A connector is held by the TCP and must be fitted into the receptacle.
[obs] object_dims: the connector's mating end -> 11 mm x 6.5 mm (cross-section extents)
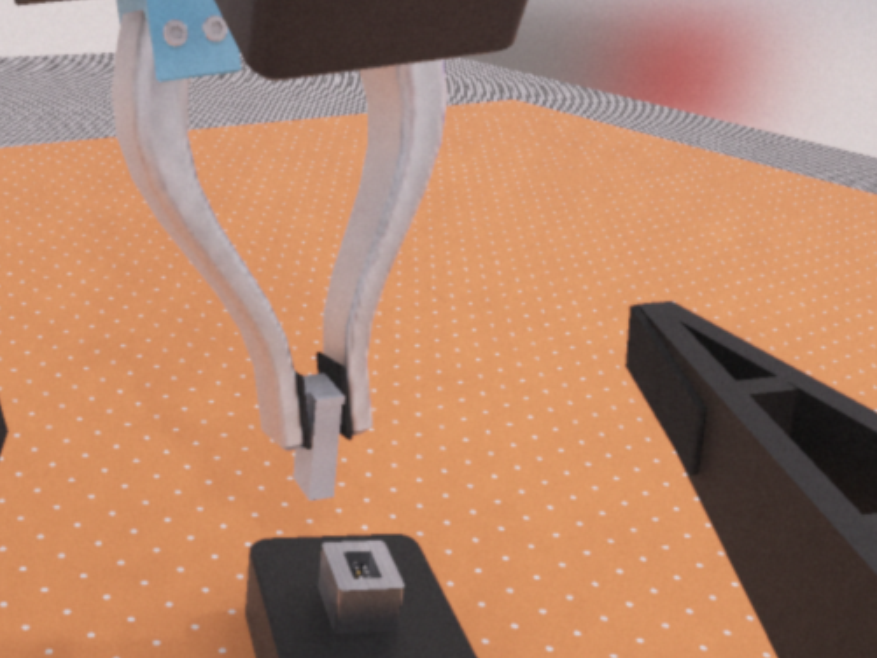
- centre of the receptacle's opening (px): (362, 564)
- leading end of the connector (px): (313, 488)
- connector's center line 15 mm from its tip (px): (317, 435)
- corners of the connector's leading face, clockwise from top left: (293, 478), (317, 475), (333, 497), (309, 501)
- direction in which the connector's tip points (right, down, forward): [-0.05, 0.85, 0.53]
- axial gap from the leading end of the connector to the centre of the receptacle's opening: 8 mm
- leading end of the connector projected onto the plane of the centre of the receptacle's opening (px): (310, 517)

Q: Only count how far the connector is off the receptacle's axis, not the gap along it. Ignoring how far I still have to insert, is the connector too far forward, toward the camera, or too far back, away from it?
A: It's too far back.

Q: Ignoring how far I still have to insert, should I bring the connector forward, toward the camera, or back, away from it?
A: I should bring it forward.

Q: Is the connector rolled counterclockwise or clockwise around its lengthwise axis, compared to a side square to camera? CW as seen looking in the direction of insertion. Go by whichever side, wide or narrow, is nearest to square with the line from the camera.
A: counterclockwise

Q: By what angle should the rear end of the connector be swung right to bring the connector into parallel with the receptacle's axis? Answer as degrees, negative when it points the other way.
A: 1
